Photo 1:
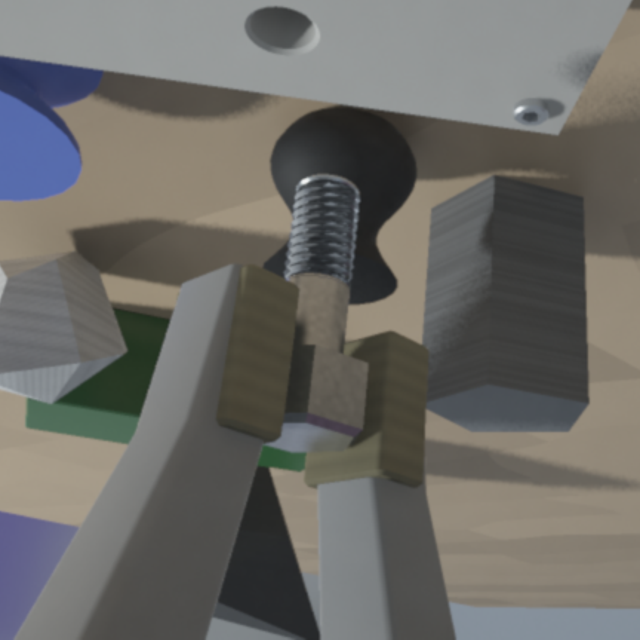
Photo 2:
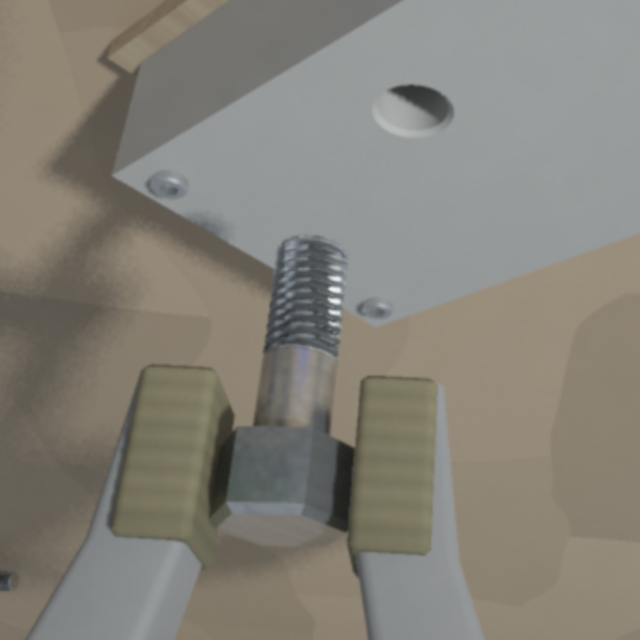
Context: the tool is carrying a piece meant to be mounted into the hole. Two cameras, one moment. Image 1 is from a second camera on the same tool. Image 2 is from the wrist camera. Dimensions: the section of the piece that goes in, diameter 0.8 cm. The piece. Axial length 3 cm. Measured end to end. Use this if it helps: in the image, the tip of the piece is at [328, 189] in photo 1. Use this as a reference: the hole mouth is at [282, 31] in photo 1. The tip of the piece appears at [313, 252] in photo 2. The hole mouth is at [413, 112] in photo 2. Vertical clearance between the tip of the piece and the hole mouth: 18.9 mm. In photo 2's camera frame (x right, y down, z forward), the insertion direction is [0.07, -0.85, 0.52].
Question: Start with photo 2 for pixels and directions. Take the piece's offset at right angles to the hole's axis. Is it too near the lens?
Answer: No
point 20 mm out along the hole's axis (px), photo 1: [258, 166]
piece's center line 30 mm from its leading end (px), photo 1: [299, 433]
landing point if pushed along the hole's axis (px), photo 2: [329, 116]
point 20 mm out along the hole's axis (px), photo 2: [403, 257]
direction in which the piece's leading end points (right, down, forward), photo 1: [0.07, -0.86, 0.50]
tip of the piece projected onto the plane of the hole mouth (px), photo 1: [344, 66]

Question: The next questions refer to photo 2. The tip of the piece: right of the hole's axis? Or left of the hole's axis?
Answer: left

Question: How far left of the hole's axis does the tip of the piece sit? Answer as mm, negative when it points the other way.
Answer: 9.7

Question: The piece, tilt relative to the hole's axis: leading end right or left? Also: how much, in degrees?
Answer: 0 degrees

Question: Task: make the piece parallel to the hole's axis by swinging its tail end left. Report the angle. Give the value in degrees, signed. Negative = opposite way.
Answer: 0

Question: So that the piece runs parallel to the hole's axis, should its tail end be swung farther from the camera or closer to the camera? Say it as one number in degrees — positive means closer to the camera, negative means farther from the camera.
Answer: 1

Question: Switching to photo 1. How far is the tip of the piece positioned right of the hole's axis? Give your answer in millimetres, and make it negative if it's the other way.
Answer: 8.7

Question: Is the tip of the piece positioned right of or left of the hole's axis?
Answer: right
